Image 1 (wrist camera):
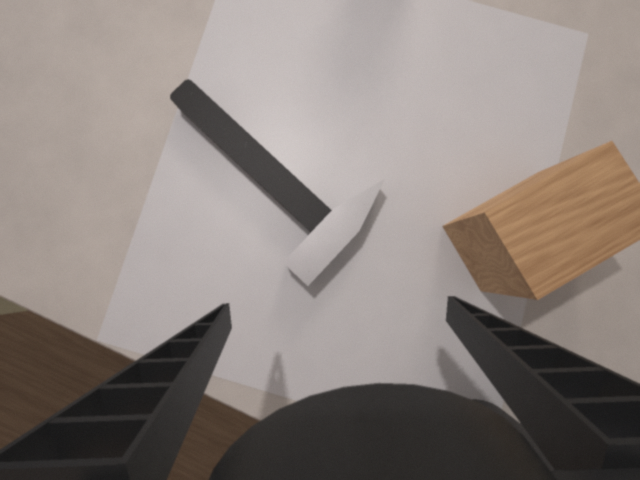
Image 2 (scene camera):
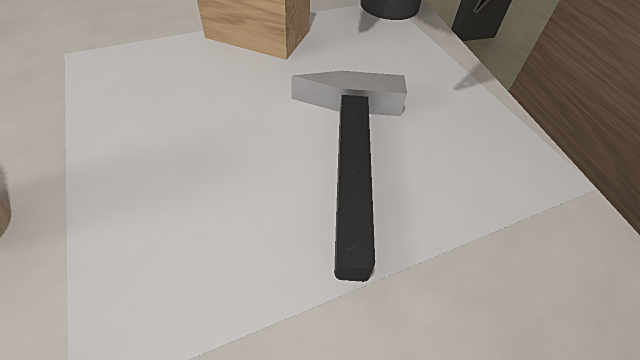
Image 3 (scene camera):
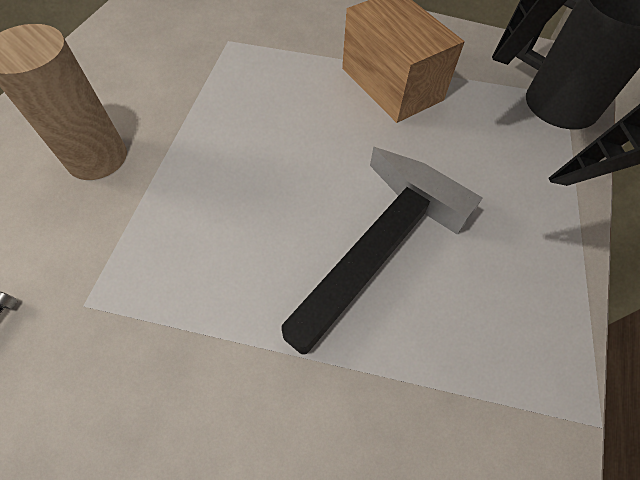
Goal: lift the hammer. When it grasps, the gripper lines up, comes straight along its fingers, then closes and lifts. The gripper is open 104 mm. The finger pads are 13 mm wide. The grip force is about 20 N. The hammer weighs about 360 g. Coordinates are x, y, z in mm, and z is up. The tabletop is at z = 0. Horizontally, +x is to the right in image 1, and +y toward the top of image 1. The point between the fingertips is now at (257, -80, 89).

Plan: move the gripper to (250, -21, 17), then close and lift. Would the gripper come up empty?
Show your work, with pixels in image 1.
Open fingertips: (251, 217) and (393, 213)
Their height above the table: 17 mm
Way in: clear.
The fingers overlap it by 10 mm from their tips.
They meet a corner or a slope.
That's too steep for friction to hold.
Answer: Yes.
